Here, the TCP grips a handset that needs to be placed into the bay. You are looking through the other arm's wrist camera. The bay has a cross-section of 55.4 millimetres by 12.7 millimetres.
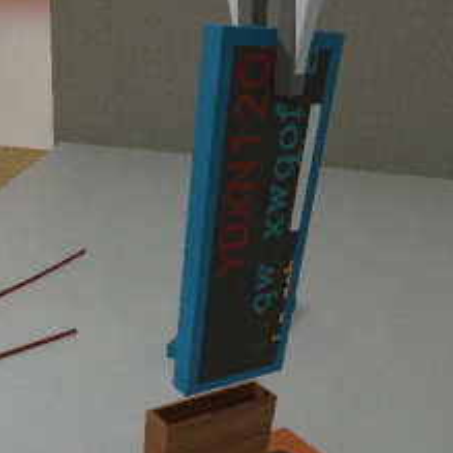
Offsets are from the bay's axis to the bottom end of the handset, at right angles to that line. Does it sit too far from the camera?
Yes.

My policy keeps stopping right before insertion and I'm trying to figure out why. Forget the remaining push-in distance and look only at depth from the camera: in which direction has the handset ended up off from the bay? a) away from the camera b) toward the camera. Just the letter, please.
a

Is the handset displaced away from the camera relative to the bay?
Yes

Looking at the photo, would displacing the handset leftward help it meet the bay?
Yes

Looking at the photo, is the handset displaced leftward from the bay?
No

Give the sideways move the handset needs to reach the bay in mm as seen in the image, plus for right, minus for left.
-5.2 mm

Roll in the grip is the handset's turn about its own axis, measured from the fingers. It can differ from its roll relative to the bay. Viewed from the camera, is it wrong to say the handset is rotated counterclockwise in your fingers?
Yes

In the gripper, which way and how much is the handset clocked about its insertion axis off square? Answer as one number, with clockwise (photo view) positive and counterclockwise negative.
6°
